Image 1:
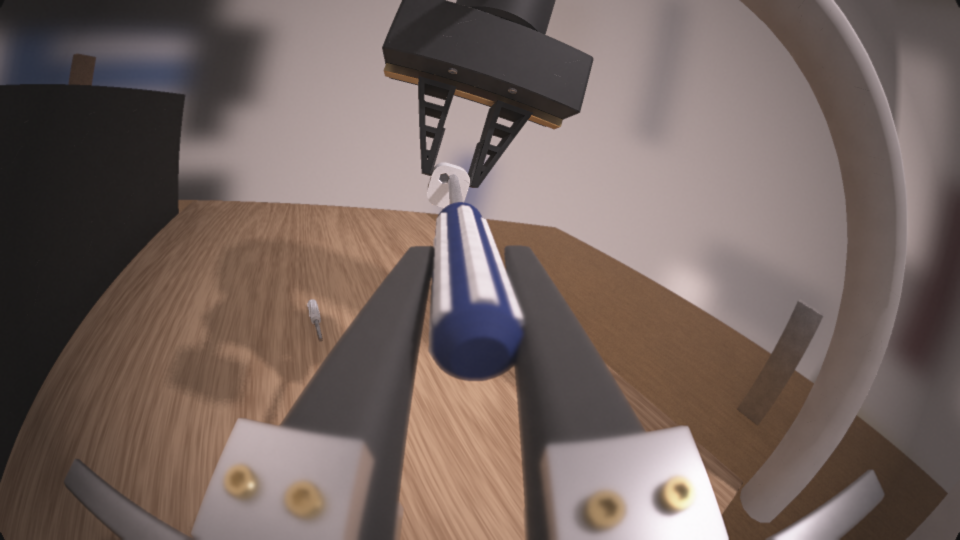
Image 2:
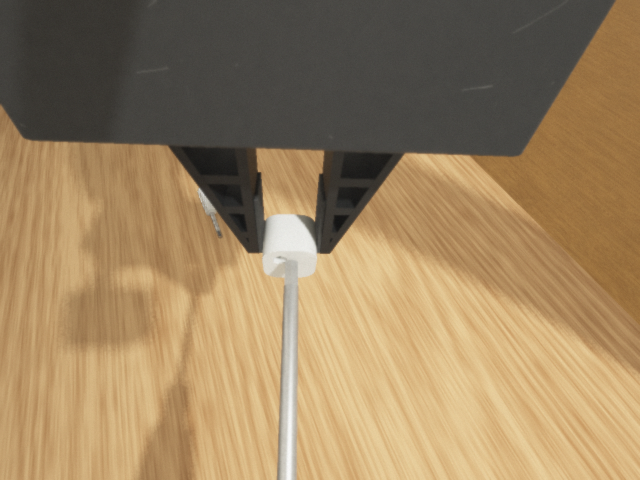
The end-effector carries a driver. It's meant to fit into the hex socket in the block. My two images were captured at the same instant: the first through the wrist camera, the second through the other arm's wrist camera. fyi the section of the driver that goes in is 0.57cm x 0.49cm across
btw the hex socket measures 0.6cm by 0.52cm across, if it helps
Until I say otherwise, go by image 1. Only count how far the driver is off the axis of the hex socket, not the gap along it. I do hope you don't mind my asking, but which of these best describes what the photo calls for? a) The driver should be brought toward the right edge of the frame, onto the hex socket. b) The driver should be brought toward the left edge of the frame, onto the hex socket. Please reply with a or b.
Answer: b

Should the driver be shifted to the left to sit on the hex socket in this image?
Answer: Yes

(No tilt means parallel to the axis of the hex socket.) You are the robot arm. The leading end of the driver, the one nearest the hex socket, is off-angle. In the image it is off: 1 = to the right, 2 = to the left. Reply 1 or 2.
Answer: 1

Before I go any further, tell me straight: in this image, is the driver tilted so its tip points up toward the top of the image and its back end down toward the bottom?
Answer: Yes

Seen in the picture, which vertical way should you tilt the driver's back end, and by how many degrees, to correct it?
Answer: Up, 2°
